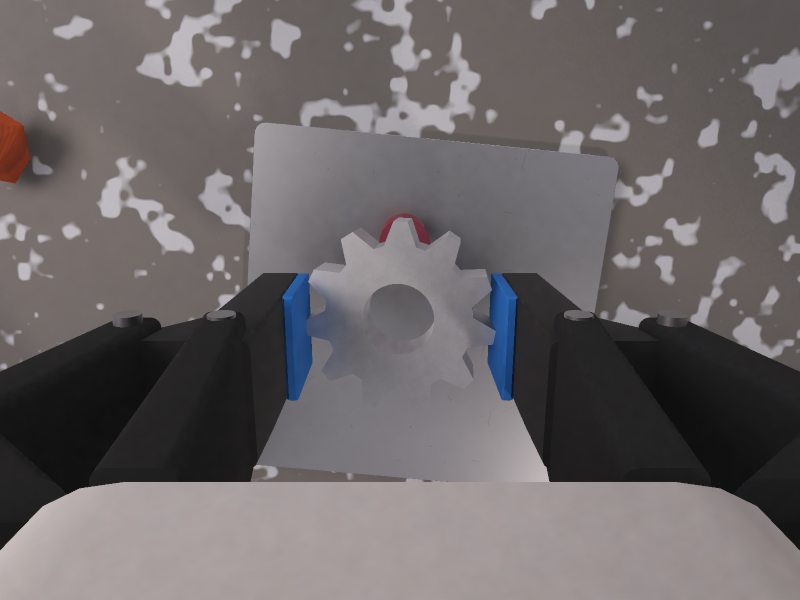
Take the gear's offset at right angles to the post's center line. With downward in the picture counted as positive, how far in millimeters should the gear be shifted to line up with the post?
-14 mm
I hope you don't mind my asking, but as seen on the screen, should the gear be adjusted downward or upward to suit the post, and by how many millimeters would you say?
Upward, 14 mm
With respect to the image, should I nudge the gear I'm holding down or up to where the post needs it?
up
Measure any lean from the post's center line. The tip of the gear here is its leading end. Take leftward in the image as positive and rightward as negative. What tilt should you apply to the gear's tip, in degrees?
6°
